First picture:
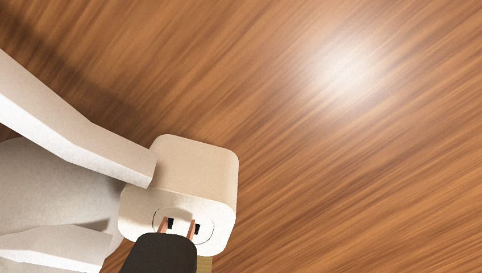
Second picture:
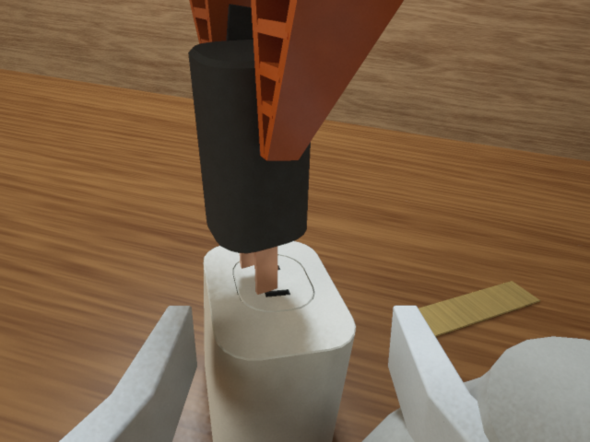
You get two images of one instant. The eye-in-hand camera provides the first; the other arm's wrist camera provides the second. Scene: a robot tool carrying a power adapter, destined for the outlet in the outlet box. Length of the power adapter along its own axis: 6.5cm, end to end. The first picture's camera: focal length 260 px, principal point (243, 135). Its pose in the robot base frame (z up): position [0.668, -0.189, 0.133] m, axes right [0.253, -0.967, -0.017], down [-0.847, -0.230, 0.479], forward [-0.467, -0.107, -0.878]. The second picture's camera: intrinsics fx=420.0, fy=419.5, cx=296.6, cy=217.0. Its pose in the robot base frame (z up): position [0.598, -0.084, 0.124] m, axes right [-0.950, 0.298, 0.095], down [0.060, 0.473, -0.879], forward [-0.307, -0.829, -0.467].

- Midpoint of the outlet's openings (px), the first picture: (183, 226)
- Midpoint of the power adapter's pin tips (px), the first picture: (179, 222)
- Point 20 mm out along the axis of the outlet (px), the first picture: (172, 265)
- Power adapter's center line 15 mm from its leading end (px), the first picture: (170, 248)
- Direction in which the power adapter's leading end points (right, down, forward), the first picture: [0.04, -0.39, 0.92]
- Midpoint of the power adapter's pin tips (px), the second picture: (258, 277)
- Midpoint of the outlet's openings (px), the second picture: (272, 280)
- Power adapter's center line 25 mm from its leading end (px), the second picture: (256, 206)
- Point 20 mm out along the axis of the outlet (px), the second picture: (277, 223)
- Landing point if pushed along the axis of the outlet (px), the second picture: (257, 285)
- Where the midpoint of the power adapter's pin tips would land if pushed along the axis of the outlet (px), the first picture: (181, 218)
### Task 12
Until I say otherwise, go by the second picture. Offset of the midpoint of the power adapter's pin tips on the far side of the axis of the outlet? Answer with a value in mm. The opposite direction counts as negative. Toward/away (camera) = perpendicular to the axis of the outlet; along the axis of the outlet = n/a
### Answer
-3
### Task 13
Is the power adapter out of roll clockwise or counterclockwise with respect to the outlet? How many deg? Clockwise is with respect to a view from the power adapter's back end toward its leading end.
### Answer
11° counterclockwise
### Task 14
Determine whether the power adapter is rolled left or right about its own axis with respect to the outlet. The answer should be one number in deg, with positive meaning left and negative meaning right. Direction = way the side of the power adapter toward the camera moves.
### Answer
-11
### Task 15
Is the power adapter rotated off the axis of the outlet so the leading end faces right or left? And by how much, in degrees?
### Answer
4° right
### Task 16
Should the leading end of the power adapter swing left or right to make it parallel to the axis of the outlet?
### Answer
Left
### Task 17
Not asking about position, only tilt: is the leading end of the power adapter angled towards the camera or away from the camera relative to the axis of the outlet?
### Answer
Away
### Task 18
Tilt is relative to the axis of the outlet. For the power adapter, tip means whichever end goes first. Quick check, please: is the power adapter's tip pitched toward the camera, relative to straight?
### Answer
No
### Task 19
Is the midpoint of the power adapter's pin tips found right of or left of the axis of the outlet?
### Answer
Left
